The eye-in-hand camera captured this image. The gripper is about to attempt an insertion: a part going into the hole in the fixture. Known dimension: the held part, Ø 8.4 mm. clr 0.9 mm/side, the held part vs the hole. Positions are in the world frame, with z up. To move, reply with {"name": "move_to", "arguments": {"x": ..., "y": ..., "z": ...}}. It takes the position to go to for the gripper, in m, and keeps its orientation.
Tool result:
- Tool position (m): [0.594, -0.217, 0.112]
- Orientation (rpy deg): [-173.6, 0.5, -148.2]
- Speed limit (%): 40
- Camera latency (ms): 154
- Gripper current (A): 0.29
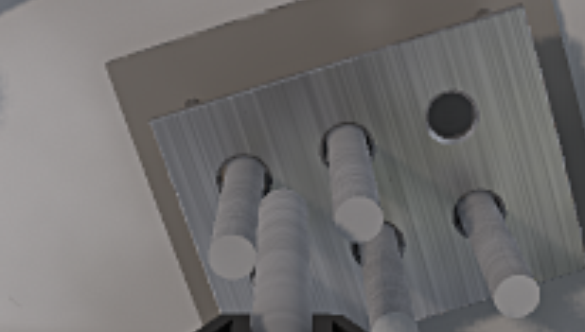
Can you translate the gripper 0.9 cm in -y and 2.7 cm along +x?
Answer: {"name": "move_to", "arguments": {"x": 0.621, "y": -0.226, "z": 0.112}}
